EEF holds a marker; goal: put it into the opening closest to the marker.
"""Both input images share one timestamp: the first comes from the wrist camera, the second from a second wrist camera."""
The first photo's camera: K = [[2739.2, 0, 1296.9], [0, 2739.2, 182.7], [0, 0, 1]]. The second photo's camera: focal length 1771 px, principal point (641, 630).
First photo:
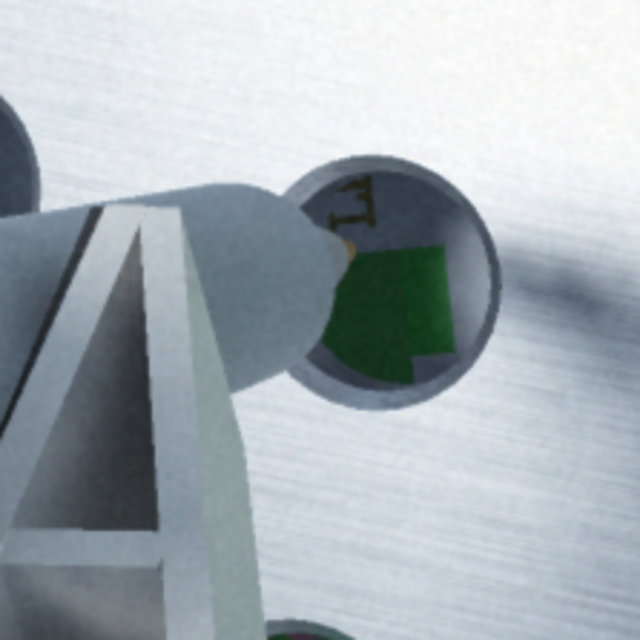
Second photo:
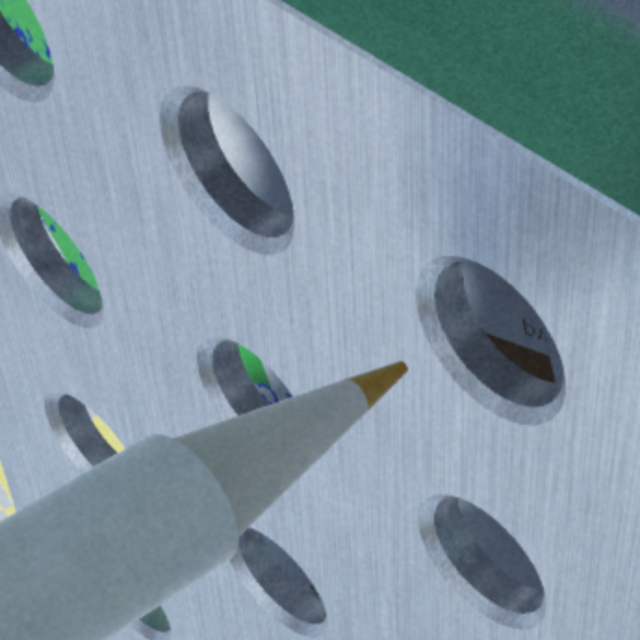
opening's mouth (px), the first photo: (374, 283)
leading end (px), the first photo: (347, 250)
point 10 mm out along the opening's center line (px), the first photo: (313, 297)
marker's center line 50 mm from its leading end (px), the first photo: (66, 332)
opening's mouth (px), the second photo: (489, 342)
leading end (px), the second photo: (403, 366)
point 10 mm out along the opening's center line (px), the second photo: (415, 403)
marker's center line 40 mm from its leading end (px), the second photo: (32, 594)
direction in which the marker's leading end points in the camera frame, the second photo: [0.61, -0.51, 0.60]
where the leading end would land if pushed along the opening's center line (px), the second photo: (463, 318)
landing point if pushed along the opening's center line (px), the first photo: (394, 240)
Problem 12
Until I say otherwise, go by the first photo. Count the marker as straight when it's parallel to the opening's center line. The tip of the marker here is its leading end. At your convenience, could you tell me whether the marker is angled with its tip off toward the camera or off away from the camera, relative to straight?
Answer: Away
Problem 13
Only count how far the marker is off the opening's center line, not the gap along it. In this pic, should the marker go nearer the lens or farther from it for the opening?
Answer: Farther
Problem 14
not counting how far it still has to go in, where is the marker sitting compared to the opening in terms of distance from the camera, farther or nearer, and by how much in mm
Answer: nearer, 2.0 mm
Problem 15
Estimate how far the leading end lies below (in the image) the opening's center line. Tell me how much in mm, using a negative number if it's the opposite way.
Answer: -2.5
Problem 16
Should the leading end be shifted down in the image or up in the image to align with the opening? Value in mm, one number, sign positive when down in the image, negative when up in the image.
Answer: 2.5
